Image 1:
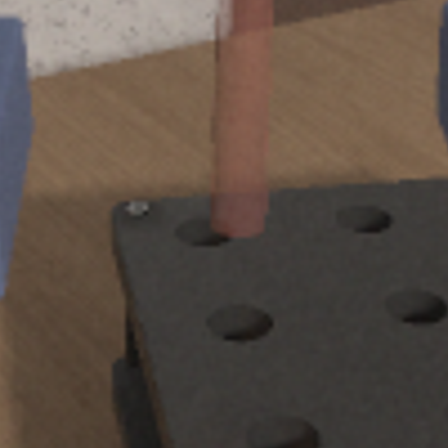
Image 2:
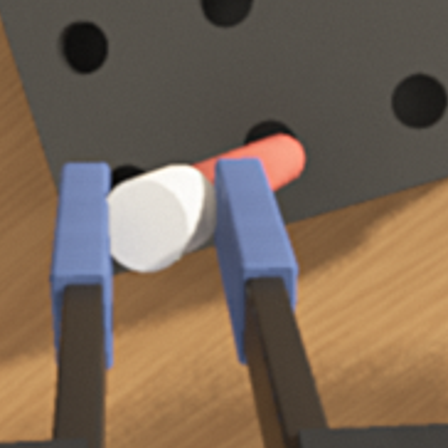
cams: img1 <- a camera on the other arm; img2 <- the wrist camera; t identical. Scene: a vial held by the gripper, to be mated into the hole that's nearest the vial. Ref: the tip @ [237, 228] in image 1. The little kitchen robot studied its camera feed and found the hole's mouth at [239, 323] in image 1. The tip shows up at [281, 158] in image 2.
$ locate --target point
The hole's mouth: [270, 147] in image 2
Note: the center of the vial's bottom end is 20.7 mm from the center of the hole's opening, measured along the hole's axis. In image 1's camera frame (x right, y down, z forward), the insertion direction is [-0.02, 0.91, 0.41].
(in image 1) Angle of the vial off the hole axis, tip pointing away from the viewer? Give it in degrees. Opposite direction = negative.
-10

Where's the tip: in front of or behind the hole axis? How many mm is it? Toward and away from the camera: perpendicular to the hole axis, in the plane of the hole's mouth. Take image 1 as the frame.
2.5 mm in front

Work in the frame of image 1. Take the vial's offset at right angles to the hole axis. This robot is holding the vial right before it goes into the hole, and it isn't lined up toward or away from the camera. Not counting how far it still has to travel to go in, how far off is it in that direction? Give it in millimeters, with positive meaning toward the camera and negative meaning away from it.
+2.5 mm
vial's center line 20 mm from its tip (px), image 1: [241, 116]
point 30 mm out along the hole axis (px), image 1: [244, 174]
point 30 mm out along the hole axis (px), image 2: [267, 158]
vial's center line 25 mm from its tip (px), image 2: [254, 171]
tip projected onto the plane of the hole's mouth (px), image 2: [282, 150]
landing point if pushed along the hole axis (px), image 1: [234, 330]
